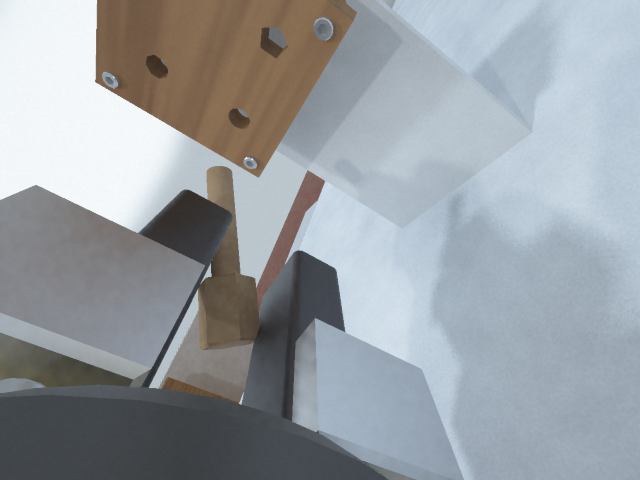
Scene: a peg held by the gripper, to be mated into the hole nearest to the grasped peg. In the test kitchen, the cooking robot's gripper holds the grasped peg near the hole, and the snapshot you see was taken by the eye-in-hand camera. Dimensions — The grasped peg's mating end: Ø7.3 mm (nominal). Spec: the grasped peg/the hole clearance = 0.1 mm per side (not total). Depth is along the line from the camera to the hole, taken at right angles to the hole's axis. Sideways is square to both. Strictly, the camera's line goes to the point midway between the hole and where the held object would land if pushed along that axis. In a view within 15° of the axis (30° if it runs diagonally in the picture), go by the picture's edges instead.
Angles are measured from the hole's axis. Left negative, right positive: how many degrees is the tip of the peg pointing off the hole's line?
-29°
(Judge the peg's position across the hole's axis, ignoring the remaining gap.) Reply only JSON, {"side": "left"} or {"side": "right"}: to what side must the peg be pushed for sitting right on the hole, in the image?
{"side": "left"}
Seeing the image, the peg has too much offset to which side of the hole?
The right
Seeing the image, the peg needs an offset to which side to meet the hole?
The left
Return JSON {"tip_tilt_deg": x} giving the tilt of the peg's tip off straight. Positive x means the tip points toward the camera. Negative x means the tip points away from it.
{"tip_tilt_deg": 3}
